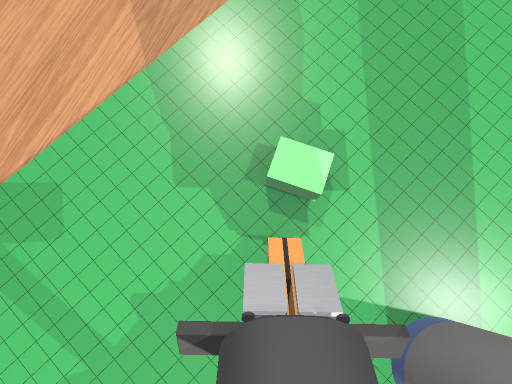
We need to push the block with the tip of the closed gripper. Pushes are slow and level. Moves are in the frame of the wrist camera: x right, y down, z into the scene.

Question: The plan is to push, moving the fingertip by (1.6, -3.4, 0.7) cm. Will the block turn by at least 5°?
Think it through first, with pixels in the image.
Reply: The push goes from (283, 250) to (311, 186).
In the image, it goes mostly up.
The center of mass is at (298, 169).
The push's line passes right of the center of mass.
Pushing up, right of the center of mass, turns it counterclockwise.
Answer: Yes.

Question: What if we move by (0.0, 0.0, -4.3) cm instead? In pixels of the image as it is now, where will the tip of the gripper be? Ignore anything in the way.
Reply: (292, 269)
